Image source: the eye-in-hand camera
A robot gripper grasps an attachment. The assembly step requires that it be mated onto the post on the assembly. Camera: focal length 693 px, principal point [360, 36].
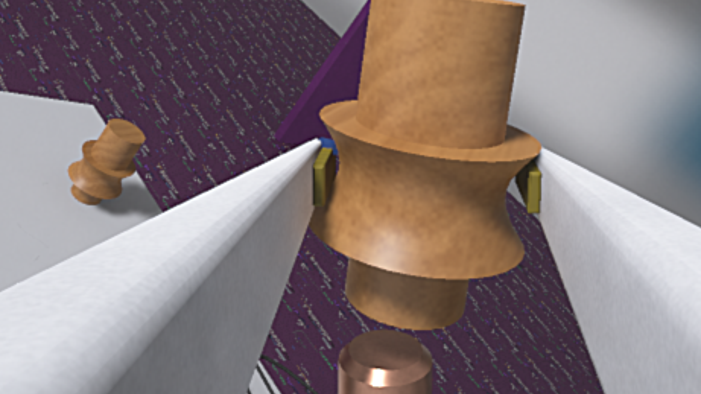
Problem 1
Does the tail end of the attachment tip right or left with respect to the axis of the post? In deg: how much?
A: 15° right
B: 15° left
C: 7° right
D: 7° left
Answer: C
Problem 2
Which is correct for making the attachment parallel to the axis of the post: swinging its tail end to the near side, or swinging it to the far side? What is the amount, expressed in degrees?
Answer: 0°
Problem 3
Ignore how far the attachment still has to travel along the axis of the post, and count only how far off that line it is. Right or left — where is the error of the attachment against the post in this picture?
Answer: Right
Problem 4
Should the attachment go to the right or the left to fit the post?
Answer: It should go to the left.
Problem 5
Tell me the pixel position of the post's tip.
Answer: [385, 348]
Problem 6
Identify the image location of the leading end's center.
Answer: [404, 298]
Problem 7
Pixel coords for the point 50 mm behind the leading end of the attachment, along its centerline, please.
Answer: [439, 54]
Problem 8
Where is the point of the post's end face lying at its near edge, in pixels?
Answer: [384, 370]
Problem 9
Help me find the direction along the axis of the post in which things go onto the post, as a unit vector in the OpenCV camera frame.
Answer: [-0.01, 0.99, 0.10]
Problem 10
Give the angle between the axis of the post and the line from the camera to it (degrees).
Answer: 60°
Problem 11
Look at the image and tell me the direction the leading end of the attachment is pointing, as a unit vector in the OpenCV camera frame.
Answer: [-0.13, 0.99, 0.11]
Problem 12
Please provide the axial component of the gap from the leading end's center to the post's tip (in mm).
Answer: 10.9 mm
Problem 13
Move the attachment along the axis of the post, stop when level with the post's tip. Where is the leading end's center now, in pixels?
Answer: [403, 349]
